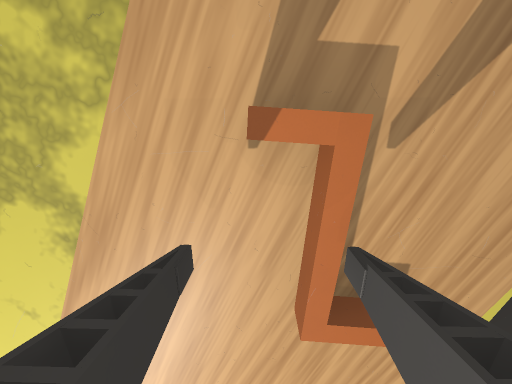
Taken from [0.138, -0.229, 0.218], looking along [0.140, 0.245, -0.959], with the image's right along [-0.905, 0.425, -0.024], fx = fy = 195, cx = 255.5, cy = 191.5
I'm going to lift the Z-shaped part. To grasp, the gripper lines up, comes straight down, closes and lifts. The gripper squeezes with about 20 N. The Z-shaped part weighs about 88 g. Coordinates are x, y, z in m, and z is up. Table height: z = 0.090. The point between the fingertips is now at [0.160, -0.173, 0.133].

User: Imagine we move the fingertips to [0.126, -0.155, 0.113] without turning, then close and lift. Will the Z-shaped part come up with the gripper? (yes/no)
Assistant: yes
